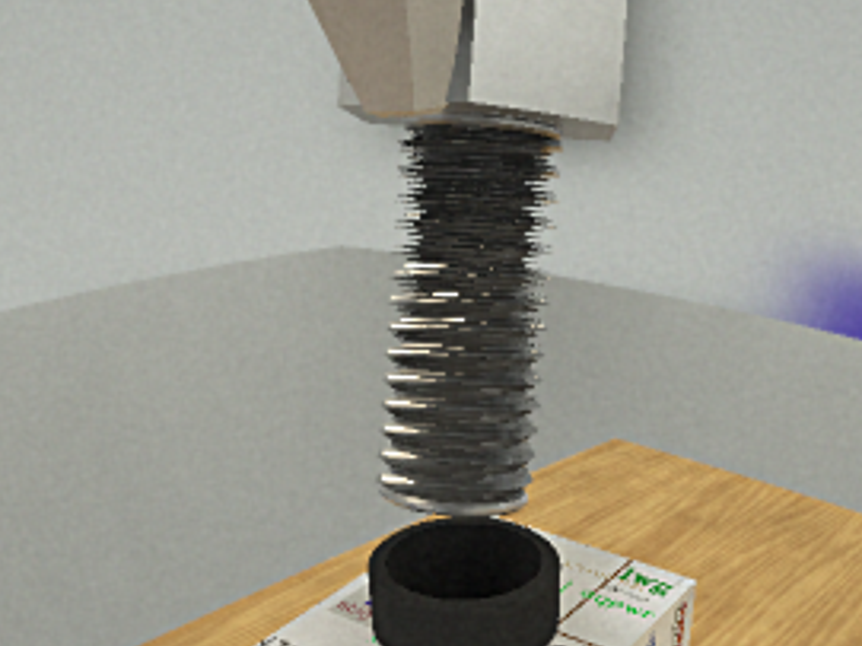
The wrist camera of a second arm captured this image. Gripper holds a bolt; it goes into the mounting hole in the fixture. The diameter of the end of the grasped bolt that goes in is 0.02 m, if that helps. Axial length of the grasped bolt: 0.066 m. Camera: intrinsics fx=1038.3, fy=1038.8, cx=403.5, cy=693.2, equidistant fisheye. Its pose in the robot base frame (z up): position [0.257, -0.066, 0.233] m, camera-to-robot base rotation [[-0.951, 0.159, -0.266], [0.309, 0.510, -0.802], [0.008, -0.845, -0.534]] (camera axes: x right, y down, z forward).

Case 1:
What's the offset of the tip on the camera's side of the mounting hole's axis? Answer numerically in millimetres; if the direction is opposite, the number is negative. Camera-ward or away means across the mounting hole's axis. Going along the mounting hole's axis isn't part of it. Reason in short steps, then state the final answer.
Tip at [452, 497], mounting hole at [463, 558]
Gap along the axis ≈ 8.0 mm
Pushed straight in, it lands at [454, 552]
Its miss has a component of 6.7 px away from the camera
Scale that way ≈ 3.74 px/mm
Offset = 6.7 / 3.74 = 1.8 mm
=> -1.8
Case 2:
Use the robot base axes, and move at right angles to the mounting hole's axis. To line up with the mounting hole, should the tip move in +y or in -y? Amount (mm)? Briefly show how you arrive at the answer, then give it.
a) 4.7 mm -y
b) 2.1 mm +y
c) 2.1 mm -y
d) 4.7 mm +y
Move right ≈ 1.2 mm, along [-0.94, 0.34, 0.06]
Move away from the camera ≈ -1.8 mm, along [-0.34, -0.94, 0.08]
y: 1.2 × 0.34 + -1.8 × -0.94 = 2.1 mm
=> b
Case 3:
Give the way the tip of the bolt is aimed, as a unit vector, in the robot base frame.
[0.09, 0.10, -0.99]
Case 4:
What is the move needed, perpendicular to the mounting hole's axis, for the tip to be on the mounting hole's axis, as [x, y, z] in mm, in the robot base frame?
[-0.5, 2.1, -0.1]
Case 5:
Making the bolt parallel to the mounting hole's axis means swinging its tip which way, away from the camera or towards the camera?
Away
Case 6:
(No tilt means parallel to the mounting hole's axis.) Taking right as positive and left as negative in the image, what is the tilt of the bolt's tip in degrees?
-6°
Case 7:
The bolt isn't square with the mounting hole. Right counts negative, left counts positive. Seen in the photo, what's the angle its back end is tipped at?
-6°
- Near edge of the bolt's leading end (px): [454, 516]
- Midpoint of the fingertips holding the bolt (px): [492, 100]
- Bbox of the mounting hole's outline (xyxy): [385, 522, 542, 600]
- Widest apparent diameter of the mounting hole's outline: 157 px
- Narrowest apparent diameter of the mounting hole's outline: 77 px
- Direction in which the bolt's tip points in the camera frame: [-0.06, 0.90, 0.43]
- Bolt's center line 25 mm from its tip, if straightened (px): [445, 308]
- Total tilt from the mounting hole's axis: 13°
